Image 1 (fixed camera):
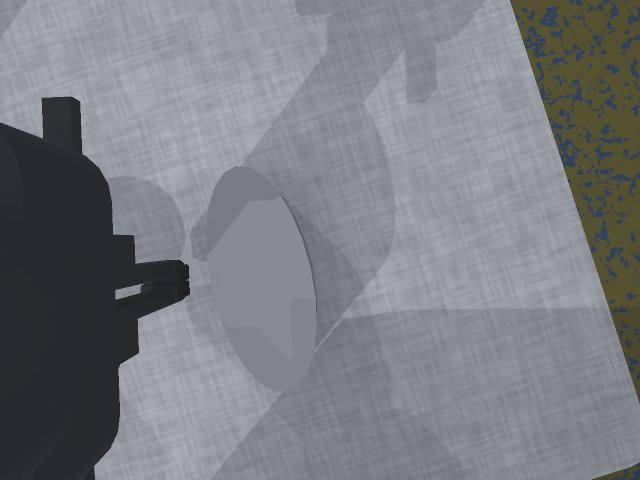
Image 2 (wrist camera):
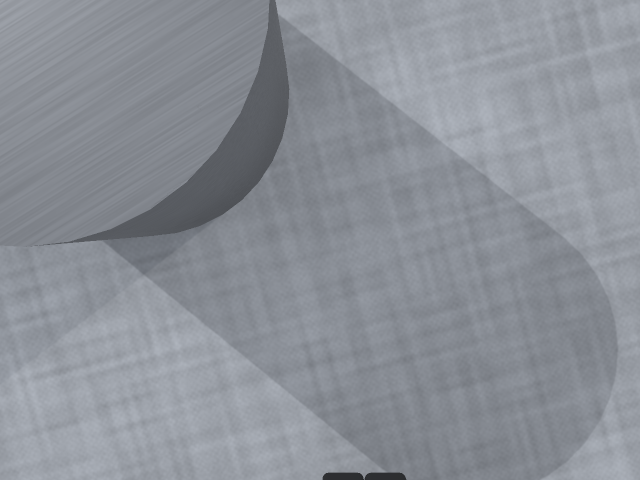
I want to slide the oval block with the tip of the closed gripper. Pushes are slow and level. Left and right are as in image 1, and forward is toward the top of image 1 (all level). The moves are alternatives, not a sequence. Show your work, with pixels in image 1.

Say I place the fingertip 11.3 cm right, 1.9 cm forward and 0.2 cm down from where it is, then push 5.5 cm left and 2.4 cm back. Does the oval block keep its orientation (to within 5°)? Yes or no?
Center of mass: (266, 275)
Path: (395, 243) to (287, 289)
Looking along the push, its line passes 1.1 cm left of the center of mass.
Pushing on the left turns it clockwise.
Answer: No

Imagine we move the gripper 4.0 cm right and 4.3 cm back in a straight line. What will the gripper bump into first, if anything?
Path of the gripper's tip: (172, 280) to (252, 365)
Height above the table: 1.4 cm to 1.4 cm
After 3.1 cm, a finger hits the oval block at (221, 317).
Answer: The oval block

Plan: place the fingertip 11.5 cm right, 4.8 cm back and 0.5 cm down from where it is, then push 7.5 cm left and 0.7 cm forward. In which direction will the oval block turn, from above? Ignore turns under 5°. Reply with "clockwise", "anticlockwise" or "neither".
Center of mass: (266, 275)
Path: (400, 373) to (255, 358)
Looking along the push, its line passes 4.4 cm left of the center of mass.
Pushing on the left turns it clockwise.
Answer: clockwise
